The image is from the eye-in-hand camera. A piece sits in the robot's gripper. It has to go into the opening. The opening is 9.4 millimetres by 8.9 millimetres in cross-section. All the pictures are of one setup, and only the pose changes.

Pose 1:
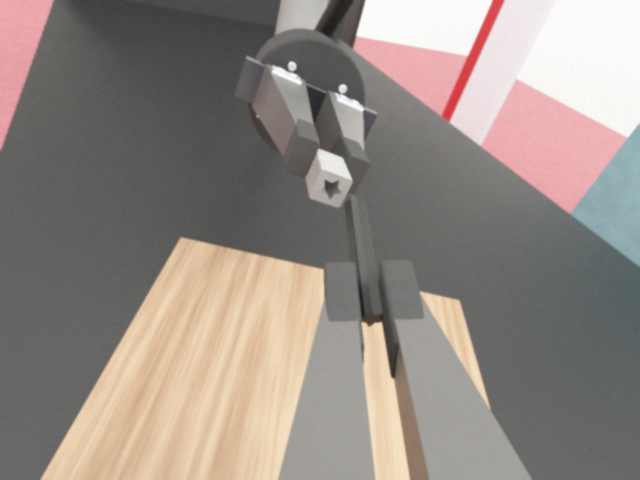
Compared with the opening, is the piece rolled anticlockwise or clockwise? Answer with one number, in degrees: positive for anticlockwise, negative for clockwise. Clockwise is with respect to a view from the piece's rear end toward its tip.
2

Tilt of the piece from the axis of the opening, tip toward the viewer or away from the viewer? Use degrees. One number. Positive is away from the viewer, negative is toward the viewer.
-12

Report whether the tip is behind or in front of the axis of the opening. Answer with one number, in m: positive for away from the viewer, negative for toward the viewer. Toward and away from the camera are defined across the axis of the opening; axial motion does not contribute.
0.0070

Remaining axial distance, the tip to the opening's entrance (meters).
0.0026 m

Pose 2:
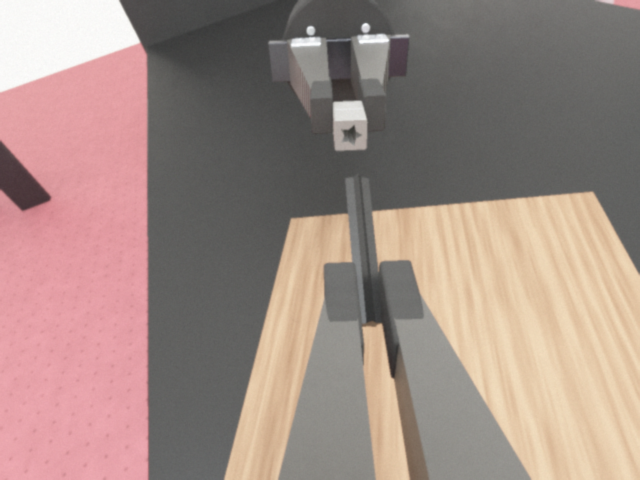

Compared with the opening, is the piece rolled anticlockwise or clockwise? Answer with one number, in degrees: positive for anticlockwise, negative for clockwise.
13

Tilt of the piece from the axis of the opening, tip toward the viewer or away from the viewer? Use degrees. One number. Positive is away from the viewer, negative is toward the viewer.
-27

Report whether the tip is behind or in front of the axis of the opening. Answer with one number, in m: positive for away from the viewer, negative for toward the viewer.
0.0052

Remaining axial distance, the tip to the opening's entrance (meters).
0.0284 m
